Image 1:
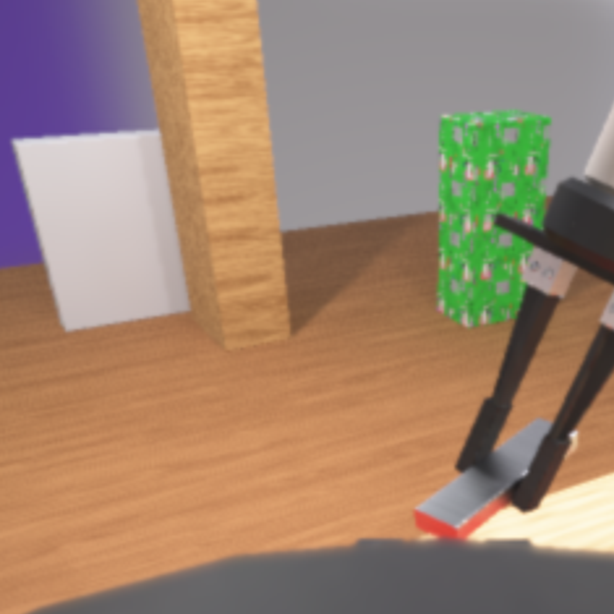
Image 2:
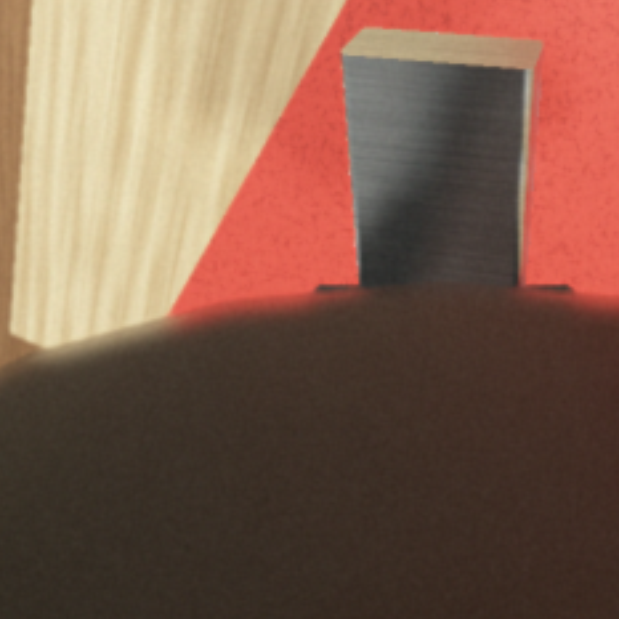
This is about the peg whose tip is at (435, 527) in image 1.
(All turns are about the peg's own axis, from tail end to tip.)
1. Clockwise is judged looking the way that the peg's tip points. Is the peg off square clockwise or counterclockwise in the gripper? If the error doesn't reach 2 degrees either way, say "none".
Clockwise
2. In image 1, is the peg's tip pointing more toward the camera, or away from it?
Toward
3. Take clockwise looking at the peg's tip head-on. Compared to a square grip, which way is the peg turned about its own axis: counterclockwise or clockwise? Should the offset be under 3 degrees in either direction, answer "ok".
Counterclockwise
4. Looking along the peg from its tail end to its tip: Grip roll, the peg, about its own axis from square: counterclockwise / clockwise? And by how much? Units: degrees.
Clockwise, 13 degrees
